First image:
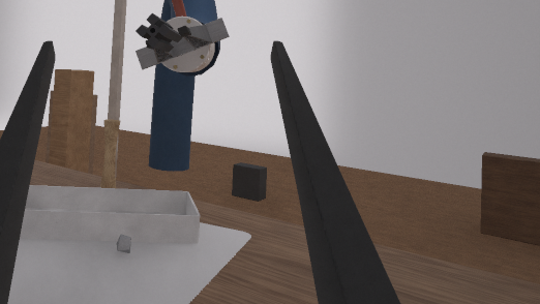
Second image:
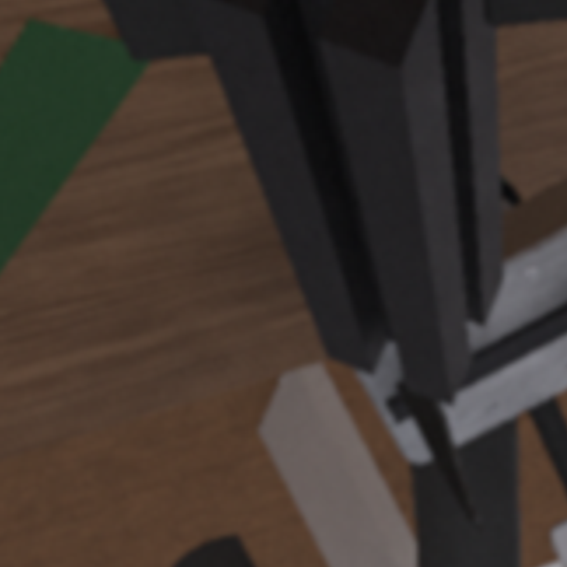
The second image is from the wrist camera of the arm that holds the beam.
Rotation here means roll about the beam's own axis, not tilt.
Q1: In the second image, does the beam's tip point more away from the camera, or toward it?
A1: Away
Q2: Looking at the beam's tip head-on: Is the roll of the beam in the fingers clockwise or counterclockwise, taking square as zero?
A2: Counterclockwise
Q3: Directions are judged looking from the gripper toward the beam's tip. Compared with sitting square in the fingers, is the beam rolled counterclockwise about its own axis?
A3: No
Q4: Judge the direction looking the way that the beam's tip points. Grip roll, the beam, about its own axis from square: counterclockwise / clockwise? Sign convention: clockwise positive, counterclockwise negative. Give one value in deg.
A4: 26.1
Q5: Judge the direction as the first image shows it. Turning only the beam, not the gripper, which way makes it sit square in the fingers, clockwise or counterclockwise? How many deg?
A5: 26.1° clockwise
